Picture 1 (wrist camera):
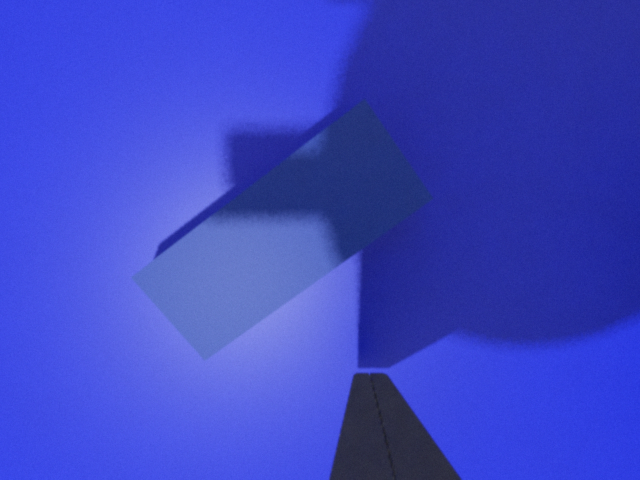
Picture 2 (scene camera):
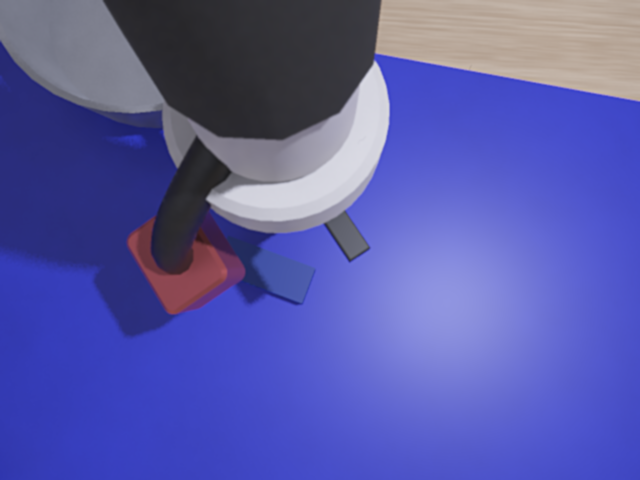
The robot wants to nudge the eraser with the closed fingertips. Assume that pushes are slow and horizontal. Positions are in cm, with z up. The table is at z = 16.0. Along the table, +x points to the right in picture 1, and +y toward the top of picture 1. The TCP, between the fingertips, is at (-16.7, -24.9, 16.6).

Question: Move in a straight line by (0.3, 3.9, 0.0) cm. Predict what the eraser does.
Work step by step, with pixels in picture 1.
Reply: The push goes from (369, 382) to (389, 184).
In picture 1, it goes mostly up.
The center of mass is at (281, 231).
The push's line passes right of the center of mass.
Pushing up, right of the center of mass, turns it counterclockwise.
Answer: It slides, and turns counterclockwise by about 20° (seen from above).
